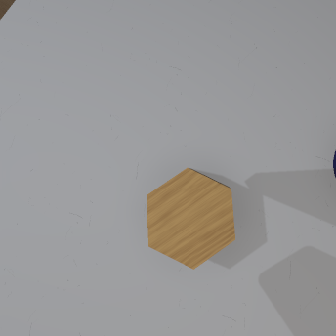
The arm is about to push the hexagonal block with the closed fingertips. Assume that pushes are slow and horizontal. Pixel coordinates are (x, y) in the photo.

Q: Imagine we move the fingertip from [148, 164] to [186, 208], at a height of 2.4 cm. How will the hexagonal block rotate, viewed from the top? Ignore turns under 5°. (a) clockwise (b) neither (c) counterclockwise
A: b
